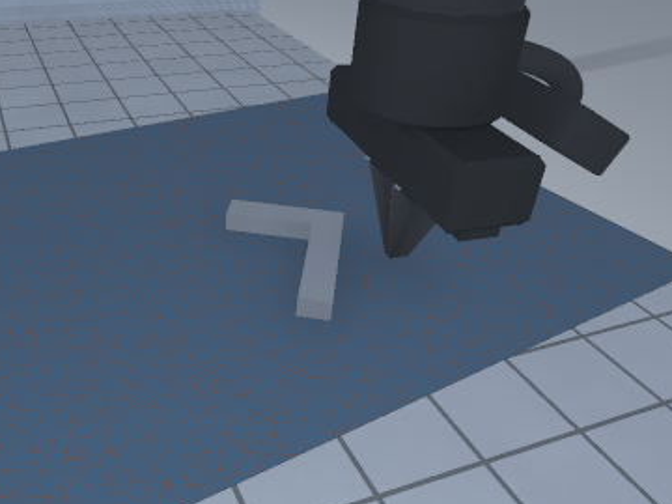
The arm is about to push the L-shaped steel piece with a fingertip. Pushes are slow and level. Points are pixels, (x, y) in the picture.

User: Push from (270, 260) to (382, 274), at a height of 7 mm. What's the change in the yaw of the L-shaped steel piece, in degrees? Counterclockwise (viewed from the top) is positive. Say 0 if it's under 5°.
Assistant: 45
